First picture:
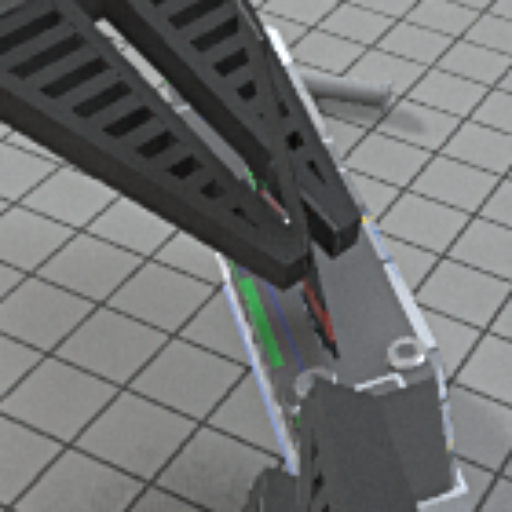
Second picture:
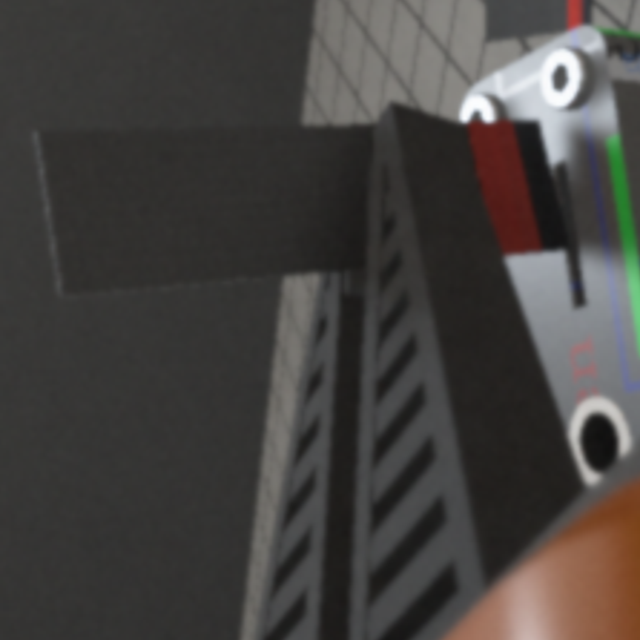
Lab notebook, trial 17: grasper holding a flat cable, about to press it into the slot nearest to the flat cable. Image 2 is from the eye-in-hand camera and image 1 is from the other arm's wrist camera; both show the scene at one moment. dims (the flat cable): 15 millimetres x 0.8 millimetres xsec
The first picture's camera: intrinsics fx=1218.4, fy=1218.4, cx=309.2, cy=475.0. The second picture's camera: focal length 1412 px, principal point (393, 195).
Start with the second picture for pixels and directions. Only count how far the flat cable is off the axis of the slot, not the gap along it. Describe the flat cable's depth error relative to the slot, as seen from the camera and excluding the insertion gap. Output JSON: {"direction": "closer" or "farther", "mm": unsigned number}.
{"direction": "farther", "mm": 2}

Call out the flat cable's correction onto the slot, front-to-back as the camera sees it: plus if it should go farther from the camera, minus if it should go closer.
-2 mm

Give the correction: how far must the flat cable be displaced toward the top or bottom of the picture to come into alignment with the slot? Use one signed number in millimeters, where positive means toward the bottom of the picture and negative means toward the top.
+5 mm

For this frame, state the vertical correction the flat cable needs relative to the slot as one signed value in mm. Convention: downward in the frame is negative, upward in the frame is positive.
-5 mm

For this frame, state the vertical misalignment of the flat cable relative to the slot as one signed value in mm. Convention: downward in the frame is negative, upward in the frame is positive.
+5 mm

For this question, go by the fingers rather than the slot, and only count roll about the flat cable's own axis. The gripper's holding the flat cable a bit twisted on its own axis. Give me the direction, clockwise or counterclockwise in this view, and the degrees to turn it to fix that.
Counterclockwise, 22°

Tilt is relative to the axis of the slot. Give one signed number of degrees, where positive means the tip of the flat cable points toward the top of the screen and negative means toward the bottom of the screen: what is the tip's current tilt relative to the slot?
5

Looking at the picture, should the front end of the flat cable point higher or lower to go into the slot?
lower

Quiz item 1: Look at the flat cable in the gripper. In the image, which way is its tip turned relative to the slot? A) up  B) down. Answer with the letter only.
A
